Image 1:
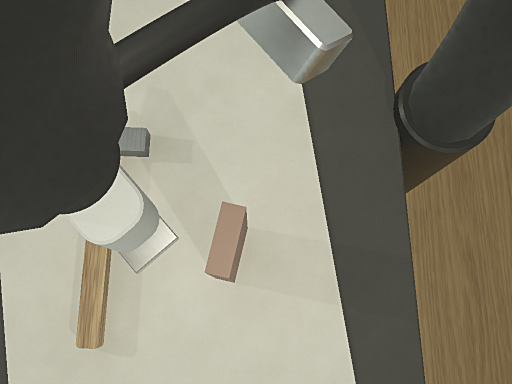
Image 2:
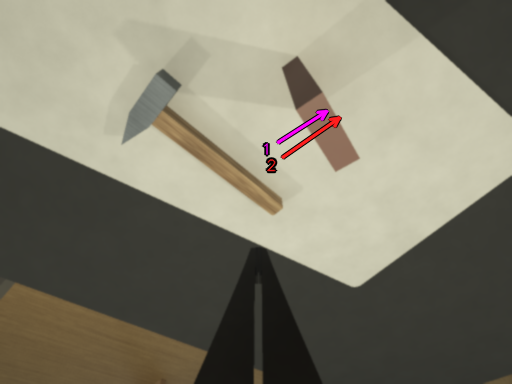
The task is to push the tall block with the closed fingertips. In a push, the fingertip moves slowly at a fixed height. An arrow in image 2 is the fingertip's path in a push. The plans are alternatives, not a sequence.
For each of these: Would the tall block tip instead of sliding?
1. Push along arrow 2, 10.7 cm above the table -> Yes
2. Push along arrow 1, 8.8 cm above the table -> Yes
